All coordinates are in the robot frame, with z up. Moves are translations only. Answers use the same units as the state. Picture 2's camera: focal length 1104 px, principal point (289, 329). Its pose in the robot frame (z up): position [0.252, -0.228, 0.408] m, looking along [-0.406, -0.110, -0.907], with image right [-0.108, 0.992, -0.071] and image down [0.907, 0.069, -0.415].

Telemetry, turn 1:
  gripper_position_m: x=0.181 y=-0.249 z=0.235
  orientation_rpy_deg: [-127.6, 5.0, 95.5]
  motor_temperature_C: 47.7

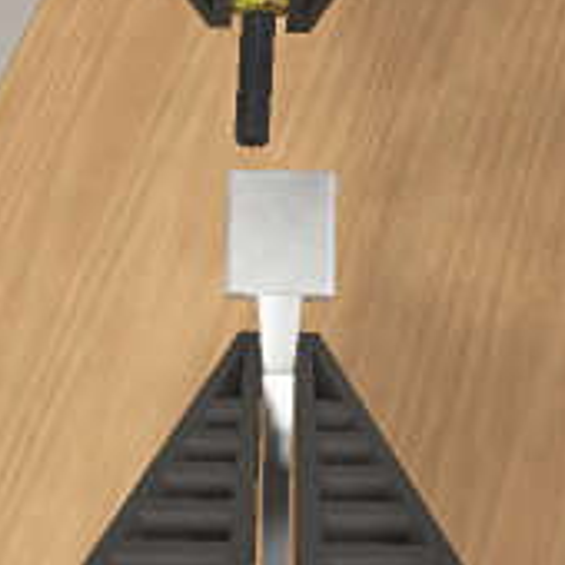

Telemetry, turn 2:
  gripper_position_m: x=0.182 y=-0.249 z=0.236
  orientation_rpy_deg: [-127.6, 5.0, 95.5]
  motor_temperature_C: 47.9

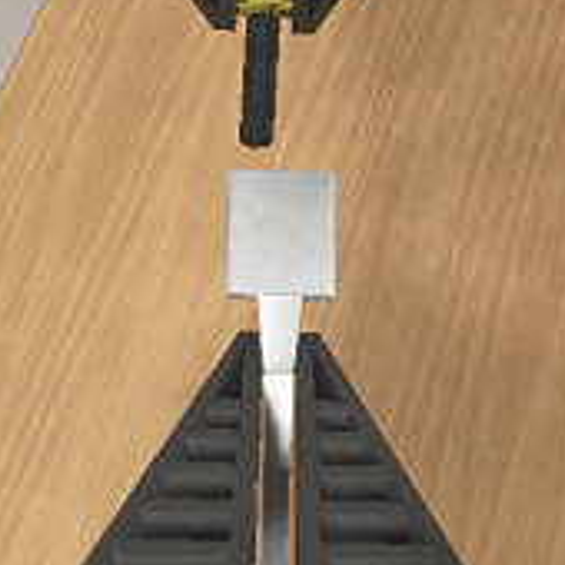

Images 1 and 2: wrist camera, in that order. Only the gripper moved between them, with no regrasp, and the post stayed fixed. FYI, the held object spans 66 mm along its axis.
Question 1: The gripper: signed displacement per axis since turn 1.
x=0.001 y=0.000 z=0.001

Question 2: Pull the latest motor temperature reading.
47.9 C

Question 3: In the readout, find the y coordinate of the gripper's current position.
-0.249
